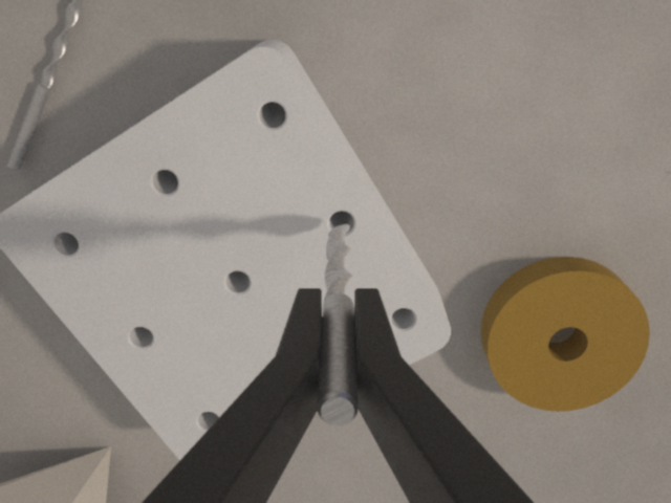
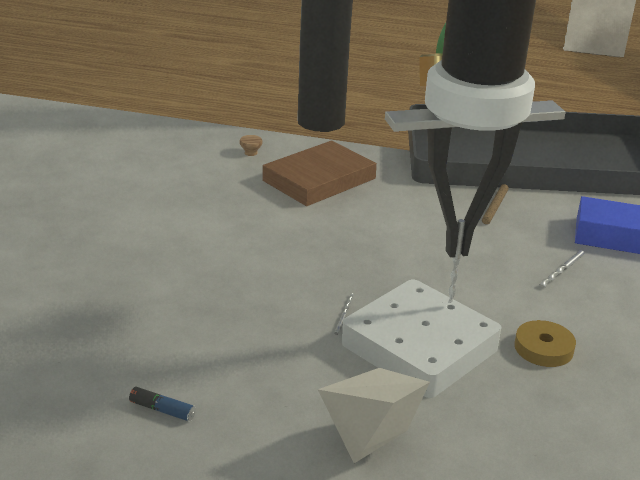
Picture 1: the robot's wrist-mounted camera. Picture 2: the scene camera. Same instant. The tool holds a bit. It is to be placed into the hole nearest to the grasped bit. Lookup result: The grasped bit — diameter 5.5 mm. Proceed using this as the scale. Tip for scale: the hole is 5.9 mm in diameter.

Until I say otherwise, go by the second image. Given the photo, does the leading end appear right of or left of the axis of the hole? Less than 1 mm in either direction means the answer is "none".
none
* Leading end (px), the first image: (338, 231)
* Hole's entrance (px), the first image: (341, 223)
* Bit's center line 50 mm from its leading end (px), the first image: (338, 341)
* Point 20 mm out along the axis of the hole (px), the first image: (341, 255)
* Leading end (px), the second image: (450, 301)
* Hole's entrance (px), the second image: (450, 306)
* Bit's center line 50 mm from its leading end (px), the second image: (458, 243)
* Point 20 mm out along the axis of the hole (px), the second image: (453, 284)
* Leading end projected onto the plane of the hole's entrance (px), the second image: (449, 306)
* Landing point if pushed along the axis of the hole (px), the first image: (338, 223)
